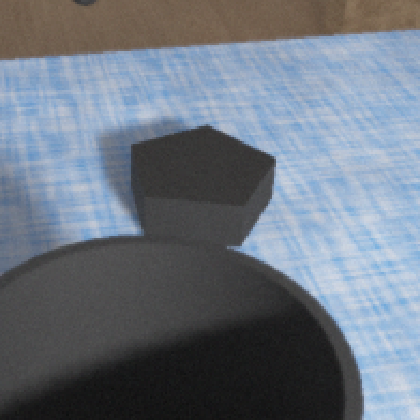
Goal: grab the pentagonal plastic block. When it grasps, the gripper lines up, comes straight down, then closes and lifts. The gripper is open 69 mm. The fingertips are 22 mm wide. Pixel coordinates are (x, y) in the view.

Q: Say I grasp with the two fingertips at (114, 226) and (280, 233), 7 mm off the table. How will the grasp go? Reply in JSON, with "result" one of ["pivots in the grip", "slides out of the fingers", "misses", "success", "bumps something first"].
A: {"result": "success"}
